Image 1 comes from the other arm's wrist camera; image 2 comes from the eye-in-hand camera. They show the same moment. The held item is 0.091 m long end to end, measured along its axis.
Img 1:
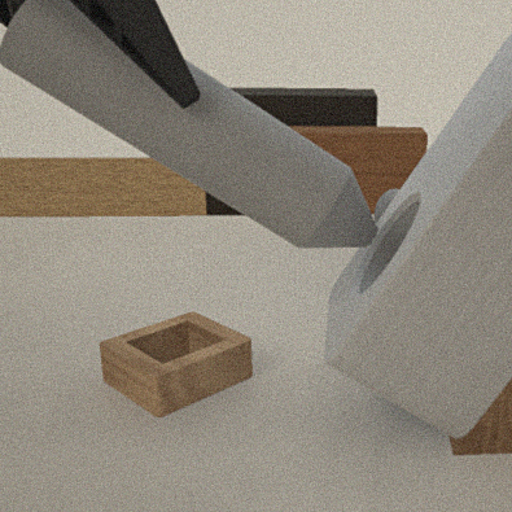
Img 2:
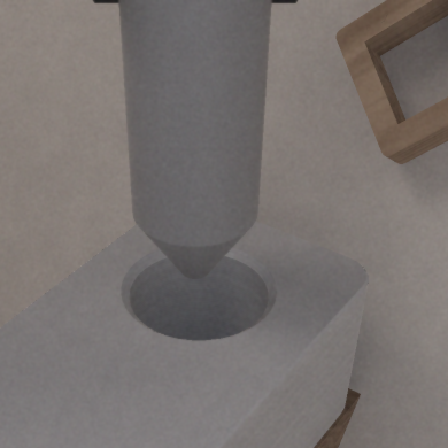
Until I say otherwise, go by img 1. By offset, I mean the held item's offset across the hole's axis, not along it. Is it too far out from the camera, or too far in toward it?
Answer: Too far in toward the camera, 1.0 mm.
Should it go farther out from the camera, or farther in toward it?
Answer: Farther out from the camera, 1.0 mm.
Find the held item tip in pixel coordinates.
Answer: [372, 238]
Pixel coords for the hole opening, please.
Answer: [385, 244]
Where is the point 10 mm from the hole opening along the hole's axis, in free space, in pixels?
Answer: [352, 223]
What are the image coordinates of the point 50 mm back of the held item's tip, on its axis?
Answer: [197, 126]
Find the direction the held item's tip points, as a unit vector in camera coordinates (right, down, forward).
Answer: [0.82, 0.54, 0.22]
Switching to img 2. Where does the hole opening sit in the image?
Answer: [198, 288]
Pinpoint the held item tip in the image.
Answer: [195, 270]
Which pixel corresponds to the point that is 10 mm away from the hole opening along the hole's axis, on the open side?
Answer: [199, 247]
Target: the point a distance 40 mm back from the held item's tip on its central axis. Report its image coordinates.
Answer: [195, 75]
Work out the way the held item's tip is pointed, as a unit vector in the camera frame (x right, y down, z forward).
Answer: [0.00, 0.69, 0.73]
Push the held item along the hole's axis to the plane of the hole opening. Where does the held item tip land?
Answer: [195, 286]
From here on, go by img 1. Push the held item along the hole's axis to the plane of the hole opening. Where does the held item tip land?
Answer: [384, 246]
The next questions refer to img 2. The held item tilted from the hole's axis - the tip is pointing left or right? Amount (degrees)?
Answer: 0 degrees
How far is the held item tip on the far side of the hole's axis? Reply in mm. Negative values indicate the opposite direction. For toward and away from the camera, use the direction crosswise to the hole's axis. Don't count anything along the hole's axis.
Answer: 0.8
